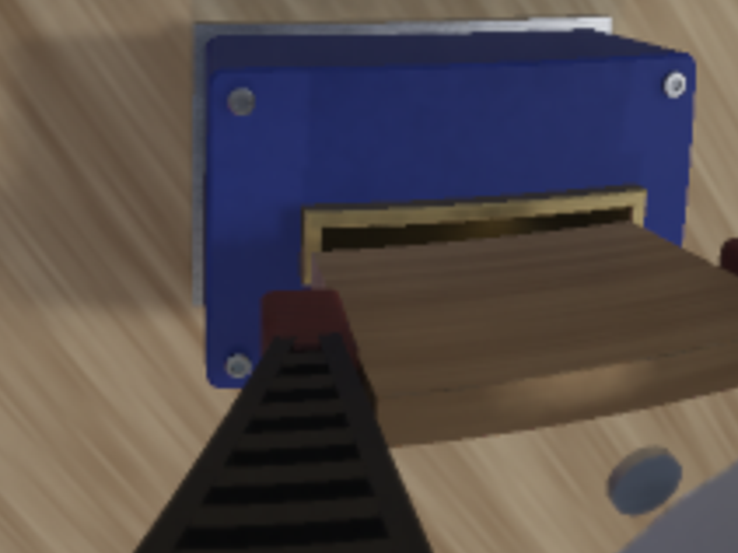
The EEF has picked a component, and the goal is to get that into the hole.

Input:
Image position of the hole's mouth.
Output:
x=483, y=240
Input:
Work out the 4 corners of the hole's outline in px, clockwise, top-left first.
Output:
x=322, y=229, x=631, y=207, x=628, y=245, x=320, y=269
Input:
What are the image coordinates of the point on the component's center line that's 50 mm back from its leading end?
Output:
x=601, y=372
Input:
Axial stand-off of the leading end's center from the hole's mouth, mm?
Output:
6 mm
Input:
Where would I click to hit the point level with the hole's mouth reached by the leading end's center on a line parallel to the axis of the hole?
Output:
x=468, y=246
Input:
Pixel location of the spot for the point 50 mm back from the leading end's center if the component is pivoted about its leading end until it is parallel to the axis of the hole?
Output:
x=597, y=396
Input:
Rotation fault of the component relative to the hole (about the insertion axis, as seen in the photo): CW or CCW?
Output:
CCW
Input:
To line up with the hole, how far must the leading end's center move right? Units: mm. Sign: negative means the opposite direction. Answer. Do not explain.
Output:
3
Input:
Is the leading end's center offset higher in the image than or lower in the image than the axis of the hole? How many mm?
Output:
Lower, 1 mm
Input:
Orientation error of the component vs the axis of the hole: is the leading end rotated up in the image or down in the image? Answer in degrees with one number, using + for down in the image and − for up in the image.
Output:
4
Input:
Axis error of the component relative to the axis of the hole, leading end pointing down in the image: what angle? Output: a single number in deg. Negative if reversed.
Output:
4
